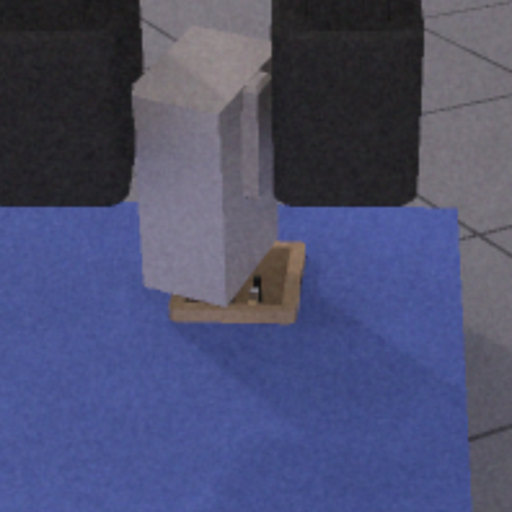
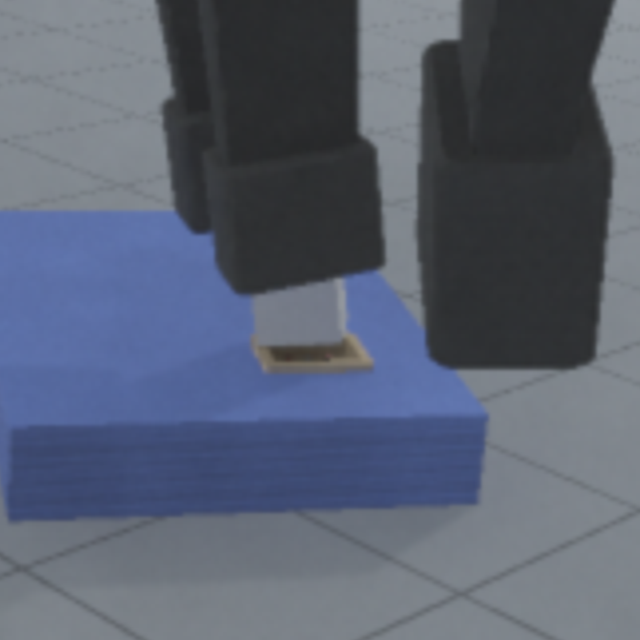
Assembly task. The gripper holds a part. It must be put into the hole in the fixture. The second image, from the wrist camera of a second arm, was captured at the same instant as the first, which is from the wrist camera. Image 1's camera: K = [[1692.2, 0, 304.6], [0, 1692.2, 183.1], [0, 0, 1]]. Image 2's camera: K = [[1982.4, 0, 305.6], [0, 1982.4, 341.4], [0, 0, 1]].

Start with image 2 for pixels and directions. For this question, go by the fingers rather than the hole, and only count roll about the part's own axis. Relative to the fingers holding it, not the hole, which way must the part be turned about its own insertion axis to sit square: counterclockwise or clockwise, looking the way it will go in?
Counterclockwise
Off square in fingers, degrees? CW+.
+23°
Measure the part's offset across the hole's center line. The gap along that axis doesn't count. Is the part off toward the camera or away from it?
away
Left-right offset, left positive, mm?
1.2 mm
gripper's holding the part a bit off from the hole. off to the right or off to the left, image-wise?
to the left
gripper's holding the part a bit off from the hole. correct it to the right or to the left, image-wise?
to the right
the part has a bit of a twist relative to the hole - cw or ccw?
cw
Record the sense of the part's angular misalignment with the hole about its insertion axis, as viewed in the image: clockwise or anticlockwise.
clockwise
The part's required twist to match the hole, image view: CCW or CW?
CCW
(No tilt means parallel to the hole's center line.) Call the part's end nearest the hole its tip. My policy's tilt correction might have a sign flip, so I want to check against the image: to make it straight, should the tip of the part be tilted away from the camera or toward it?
The tip should be tilted toward the camera.
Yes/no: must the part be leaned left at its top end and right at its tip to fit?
no
